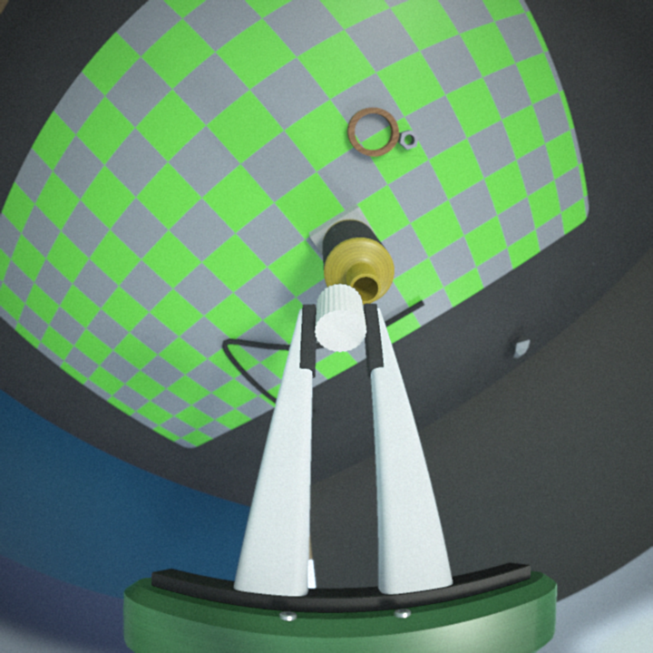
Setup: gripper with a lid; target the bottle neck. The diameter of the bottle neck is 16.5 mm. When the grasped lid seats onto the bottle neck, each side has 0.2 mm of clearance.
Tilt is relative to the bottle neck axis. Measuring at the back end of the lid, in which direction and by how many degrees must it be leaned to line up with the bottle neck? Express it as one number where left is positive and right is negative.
-3°
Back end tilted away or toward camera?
away
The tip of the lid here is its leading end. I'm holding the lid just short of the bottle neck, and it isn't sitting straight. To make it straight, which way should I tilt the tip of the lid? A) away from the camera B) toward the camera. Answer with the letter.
A
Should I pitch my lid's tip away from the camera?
Yes.
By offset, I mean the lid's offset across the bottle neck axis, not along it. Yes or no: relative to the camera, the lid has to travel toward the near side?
Yes
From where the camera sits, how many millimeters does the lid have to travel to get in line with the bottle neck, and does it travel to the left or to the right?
14.3 mm, to the right
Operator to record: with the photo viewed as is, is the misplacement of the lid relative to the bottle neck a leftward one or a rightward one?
Leftward
